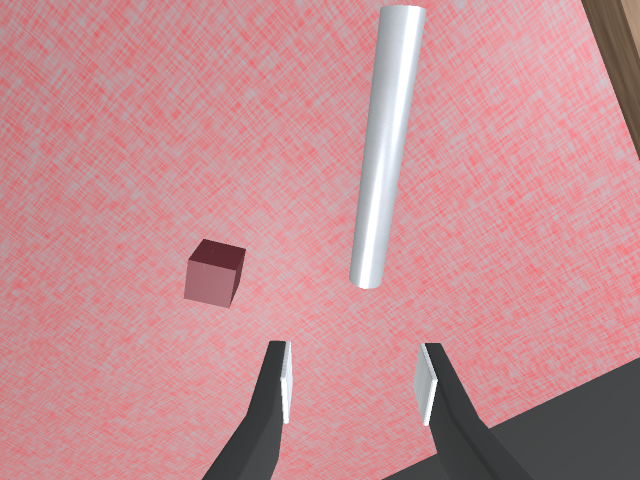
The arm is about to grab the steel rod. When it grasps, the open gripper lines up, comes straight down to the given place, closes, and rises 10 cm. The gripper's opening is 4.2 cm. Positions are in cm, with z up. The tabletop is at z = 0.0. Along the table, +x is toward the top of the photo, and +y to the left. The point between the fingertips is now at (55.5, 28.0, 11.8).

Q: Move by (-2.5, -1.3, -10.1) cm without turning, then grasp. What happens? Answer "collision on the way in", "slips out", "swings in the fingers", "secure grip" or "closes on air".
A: slips out

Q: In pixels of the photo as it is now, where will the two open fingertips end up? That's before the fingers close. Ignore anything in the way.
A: (327, 272) and (394, 272)

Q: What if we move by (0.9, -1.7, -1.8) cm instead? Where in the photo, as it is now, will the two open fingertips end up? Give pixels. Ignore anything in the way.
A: (339, 310) and (453, 311)

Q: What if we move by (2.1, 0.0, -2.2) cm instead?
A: (295, 276) and (409, 277)
